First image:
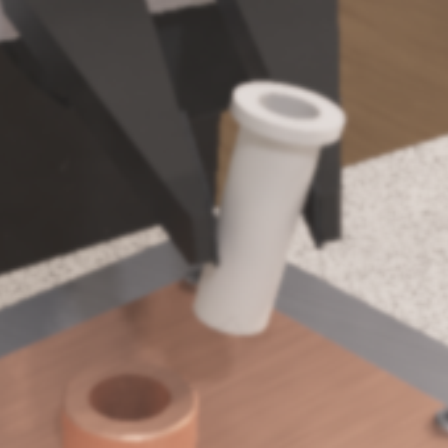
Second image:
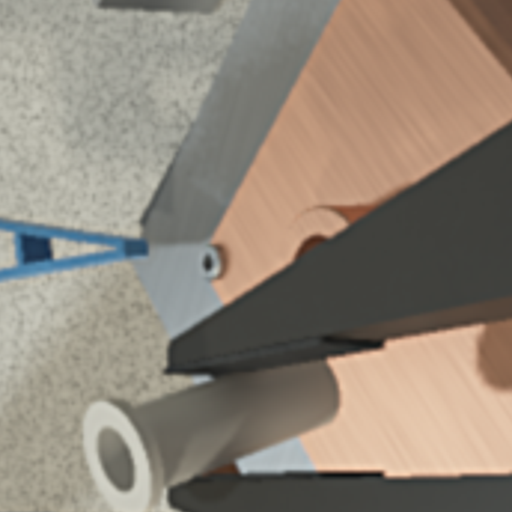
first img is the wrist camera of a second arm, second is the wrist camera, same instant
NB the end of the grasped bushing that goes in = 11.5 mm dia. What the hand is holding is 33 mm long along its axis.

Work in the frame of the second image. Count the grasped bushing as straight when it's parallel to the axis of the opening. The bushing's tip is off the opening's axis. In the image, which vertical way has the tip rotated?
Up
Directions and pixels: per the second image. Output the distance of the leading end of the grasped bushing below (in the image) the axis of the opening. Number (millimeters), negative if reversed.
15.5
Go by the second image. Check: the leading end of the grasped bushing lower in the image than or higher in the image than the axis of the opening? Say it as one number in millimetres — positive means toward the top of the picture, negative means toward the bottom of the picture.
-15.5
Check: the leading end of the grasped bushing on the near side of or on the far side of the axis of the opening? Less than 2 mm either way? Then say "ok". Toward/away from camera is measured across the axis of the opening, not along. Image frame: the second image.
near side
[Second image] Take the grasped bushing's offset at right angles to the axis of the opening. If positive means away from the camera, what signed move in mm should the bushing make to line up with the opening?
+8.7 mm
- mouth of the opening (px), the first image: (129, 397)
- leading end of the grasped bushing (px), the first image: (230, 314)
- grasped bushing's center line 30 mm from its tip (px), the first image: (283, 127)
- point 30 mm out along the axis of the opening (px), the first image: (130, 217)
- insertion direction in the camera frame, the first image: [0.02, 0.76, 0.65]
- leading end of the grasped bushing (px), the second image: (311, 387)
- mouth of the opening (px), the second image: (317, 278)
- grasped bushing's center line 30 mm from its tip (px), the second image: (135, 452)
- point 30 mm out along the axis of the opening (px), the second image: (143, 289)
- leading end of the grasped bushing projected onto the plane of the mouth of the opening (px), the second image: (363, 381)
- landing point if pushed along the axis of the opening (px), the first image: (227, 364)
